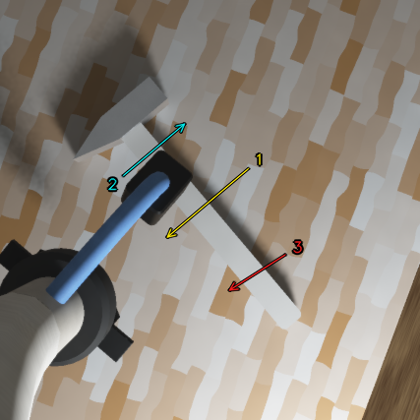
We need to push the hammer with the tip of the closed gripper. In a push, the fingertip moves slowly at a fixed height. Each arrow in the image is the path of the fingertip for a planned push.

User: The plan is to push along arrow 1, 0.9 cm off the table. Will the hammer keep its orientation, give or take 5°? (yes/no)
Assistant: no
